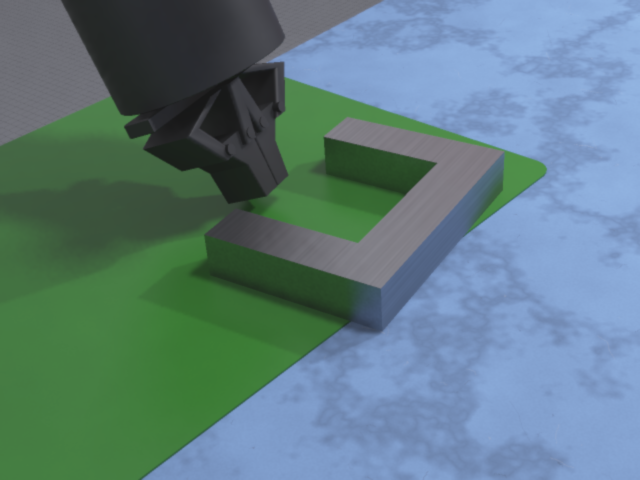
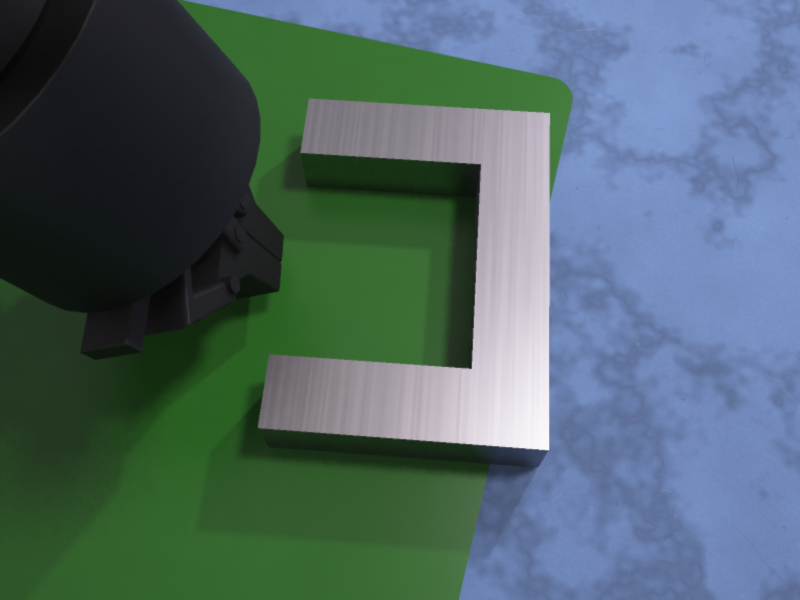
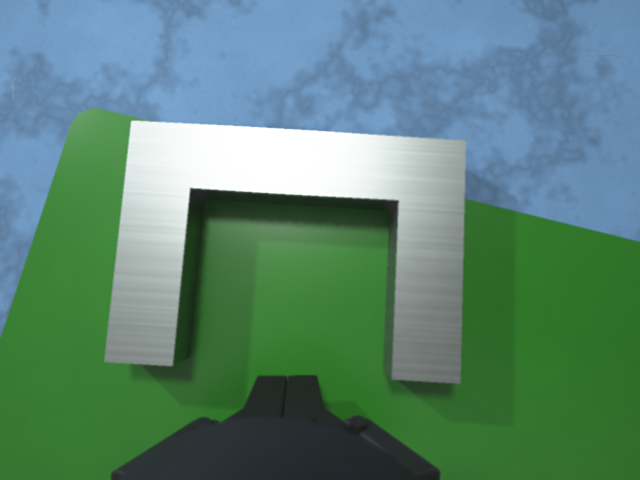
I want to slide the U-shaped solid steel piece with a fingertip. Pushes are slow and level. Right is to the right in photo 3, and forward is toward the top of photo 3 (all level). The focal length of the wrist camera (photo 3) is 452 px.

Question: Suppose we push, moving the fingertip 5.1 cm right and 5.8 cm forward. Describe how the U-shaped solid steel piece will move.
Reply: It slides, and turns counterclockwise by about 30° (seen from above).
